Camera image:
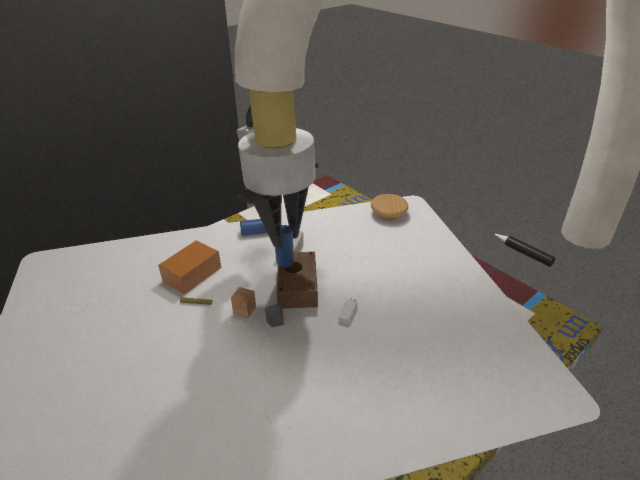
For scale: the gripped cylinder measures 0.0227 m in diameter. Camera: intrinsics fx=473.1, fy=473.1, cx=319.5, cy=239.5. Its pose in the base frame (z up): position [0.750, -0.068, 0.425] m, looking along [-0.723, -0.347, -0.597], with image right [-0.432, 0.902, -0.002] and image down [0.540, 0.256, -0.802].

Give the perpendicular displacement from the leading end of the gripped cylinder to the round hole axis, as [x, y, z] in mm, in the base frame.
[0.2, 12.0, 0.0]
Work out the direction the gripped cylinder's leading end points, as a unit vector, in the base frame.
[0.01, 0.00, -1.00]
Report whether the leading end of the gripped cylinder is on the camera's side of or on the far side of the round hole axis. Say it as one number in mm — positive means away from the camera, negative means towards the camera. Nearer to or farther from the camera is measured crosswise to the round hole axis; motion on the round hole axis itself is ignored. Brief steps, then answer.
Leading end at (285, 262), round hole at (293, 267)
Gap along the axis ≈ 3.7 mm
Pushed straight in, it lands at (285, 264)
Its miss has a component of 3.1 px away from the camera
Scale that way ≈ 0.49 px/mm
Offset = 3.1 / 0.49 = 6.3 mm
Answer: 6.3
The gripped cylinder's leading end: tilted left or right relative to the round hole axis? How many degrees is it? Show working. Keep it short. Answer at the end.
Leading end at (285, 262)
50 mm back along its center line: (283, 231)
If it were straight, that would be at (283, 231)
The difference has a component of 0.4 px right
At about 0.8 px/mm, that's 0.4 / 0.8 = 0.5 mm
Its top leans asin(0.5 / 50) = 1° that way, so its leading end points left
Answer: 1° left
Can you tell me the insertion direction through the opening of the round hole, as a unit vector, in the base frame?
[0.00, 0.00, -1.00]
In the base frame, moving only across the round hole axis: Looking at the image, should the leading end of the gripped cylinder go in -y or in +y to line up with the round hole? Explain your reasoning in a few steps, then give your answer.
Move right ≈ 10.3 mm, along [-0.51, 0.86, 0.00]
Move away from the camera ≈ -6.3 mm, along [-0.86, -0.51, 0.00]
y: 10.3 × 0.86 + -6.3 × -0.51 = 12.1 mm
Answer: +y
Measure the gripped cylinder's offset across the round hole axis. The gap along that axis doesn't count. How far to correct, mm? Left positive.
-10.3 mm
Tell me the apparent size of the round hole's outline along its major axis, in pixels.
18
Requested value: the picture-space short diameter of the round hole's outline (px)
11
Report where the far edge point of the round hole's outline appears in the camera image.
(292, 261)
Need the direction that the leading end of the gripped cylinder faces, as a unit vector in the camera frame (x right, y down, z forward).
[-0.01, 0.81, 0.59]
